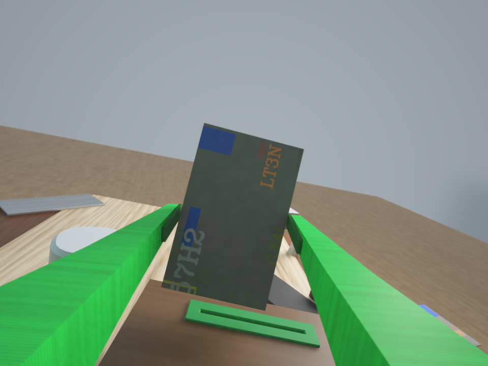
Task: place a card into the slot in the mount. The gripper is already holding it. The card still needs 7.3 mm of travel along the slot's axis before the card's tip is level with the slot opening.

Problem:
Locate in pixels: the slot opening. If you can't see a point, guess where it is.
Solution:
[253, 321]
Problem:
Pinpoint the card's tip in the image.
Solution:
[213, 298]
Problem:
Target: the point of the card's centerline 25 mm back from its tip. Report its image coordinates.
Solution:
[225, 250]
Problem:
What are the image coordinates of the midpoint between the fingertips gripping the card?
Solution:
[234, 214]
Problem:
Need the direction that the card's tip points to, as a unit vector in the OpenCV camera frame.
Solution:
[-0.24, 0.97, -0.05]
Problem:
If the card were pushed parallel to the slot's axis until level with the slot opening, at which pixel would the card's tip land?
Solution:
[210, 311]
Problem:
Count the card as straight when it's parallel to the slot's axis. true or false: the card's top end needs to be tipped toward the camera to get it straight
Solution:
true
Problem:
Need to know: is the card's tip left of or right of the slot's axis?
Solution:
Left
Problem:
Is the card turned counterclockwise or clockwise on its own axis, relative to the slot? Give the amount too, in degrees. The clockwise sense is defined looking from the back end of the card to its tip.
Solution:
0°
